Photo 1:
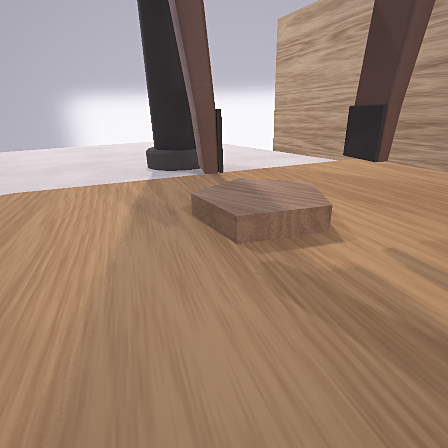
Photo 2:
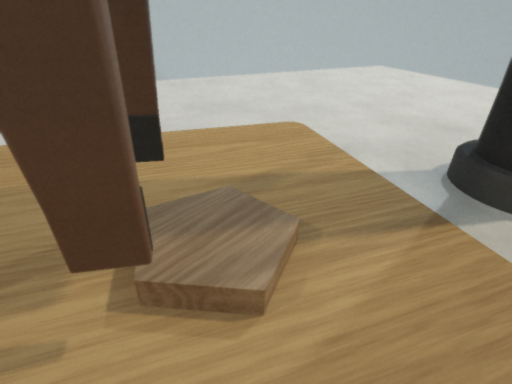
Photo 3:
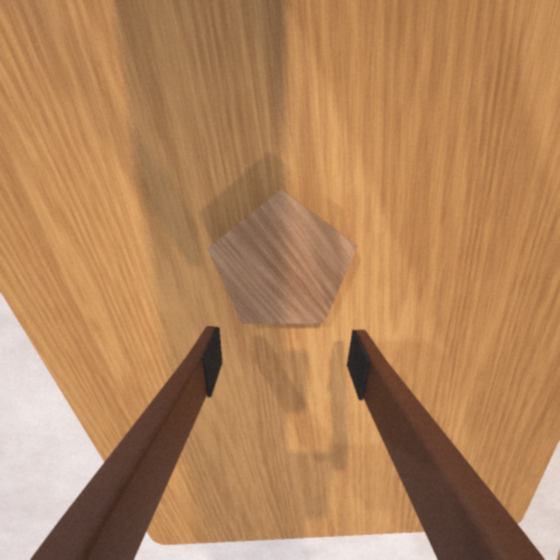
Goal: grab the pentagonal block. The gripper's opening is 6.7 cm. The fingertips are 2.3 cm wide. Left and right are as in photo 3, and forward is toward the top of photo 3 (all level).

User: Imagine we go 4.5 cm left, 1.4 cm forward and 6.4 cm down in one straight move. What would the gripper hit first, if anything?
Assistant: The pentagonal block
